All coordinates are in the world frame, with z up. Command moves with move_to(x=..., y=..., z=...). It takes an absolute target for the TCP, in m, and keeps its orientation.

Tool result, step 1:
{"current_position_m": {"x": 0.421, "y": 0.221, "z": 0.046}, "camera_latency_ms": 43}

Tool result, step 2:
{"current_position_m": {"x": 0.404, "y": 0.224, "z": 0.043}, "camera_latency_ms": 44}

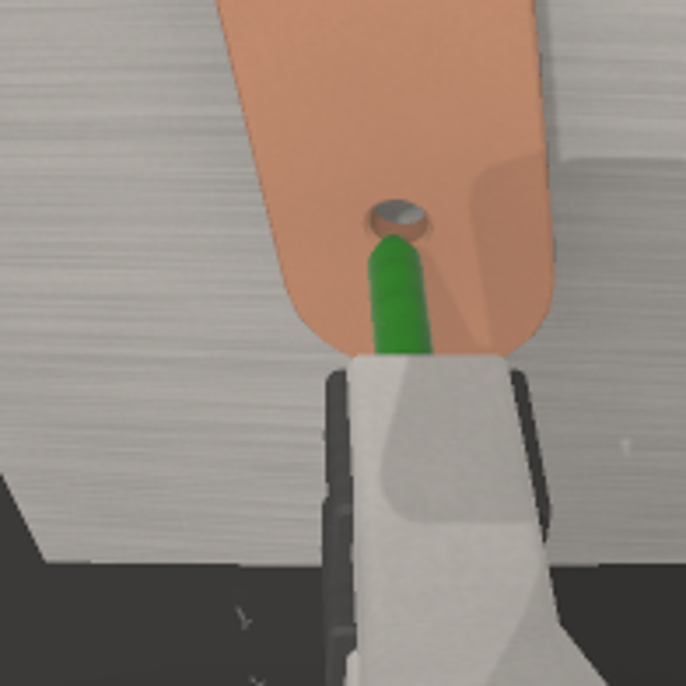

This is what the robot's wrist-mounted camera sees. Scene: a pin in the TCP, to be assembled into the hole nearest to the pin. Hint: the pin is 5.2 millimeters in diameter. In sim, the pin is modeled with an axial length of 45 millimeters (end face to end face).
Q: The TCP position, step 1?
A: {"x": 0.421, "y": 0.221, "z": 0.046}
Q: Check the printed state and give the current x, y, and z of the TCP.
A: {"x": 0.404, "y": 0.224, "z": 0.043}
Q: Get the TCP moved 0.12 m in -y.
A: move_to(x=0.404, y=0.104, z=0.043)
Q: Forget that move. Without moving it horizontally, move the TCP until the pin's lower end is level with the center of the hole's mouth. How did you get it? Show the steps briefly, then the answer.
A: Now at {"x": 0.404, "y": 0.224, "z": 0.043}
Move by {"x": 0.000, "y": 0.000, "z": -0.002}
x: 0.404 + 0.000 = 0.404
y: 0.224 + 0.000 = 0.224
z: 0.043 - 0.002 = 0.041
Answer: move_to(x=0.404, y=0.224, z=0.041)
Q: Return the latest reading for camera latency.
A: 44 ms
